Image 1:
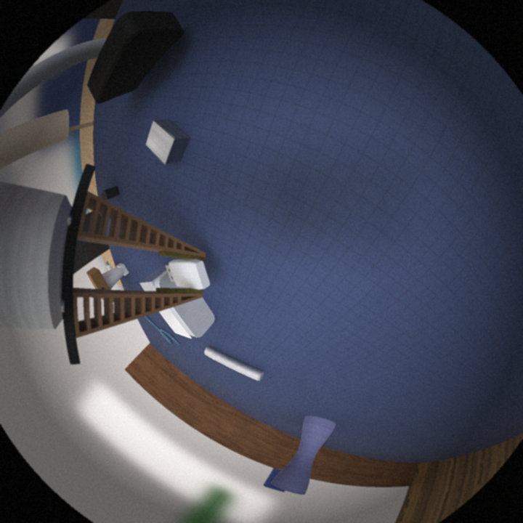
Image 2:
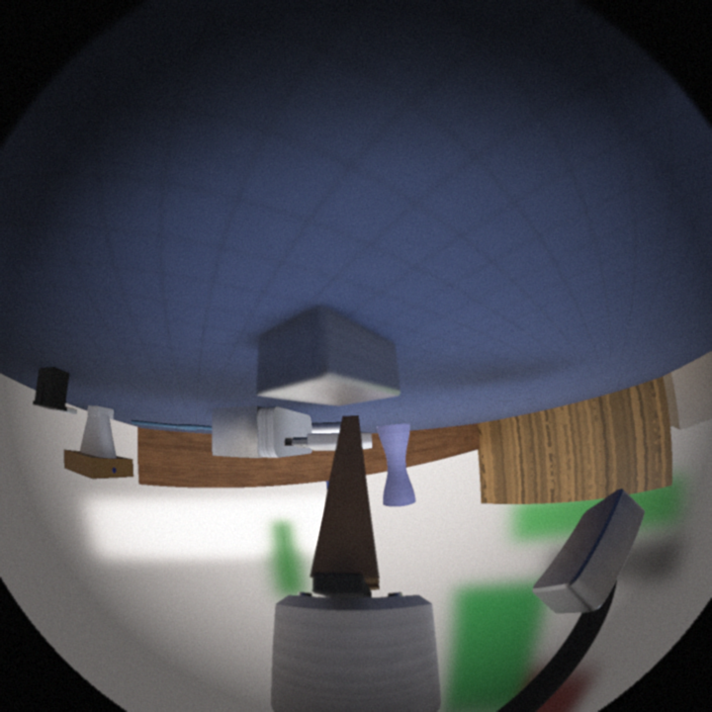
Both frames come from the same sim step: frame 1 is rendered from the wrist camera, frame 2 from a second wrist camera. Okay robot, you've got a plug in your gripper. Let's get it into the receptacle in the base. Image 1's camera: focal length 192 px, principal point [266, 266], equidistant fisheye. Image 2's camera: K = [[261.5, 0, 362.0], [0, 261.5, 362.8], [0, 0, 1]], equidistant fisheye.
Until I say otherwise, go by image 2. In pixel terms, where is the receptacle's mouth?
[289, 441]
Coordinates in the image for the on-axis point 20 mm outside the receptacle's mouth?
[317, 440]
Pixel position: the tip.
[295, 442]
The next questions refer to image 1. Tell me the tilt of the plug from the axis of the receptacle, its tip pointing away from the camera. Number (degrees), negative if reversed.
-3
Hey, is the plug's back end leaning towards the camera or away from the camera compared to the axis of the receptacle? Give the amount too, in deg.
3 degrees away
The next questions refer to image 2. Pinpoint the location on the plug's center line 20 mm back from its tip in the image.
[330, 442]
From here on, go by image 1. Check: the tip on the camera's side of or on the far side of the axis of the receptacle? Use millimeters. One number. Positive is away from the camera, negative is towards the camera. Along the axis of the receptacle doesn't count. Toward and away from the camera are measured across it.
-13.7
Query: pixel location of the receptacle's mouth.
[177, 295]
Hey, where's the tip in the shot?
[170, 272]
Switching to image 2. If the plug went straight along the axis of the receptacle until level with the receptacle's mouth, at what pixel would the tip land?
[272, 442]
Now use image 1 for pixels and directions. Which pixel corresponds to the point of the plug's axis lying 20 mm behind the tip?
[183, 273]
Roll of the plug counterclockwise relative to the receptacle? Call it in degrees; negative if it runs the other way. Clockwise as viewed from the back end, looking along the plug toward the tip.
-9
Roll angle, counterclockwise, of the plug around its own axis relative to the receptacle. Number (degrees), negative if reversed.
-9
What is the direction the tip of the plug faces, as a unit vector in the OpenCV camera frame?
[-0.85, -0.01, 0.53]
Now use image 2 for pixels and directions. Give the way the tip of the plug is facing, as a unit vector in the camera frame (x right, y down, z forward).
[-1.00, 0.06, 0.02]
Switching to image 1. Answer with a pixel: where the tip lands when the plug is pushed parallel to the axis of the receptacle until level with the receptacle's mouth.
[162, 273]
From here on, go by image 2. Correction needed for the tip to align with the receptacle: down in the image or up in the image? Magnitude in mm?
0.6 mm up
